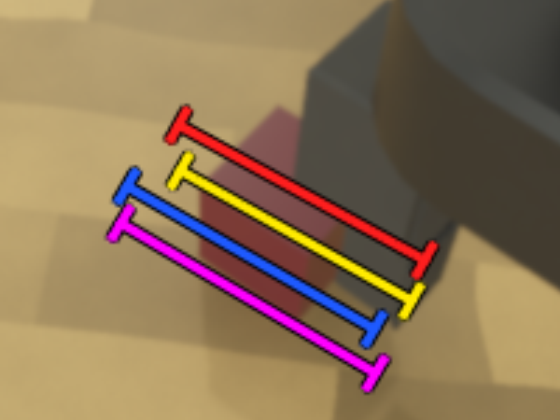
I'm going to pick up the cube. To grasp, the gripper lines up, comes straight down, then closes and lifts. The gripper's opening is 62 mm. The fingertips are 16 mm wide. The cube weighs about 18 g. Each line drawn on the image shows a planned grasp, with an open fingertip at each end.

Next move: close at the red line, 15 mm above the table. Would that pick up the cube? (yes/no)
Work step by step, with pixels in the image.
Open fingertips: [178, 125] and [424, 260]
Way in: clear.
The fingers overlap it by 12 mm from their tips.
Width at the pads: 27 mm
Once gripped, the pads press on it head-on.
Weight: about 18 g
Center of mass: [287, 214], 7 mm horizontally from the middle of where it's gripped
The pads can hold that.
Answer: yes
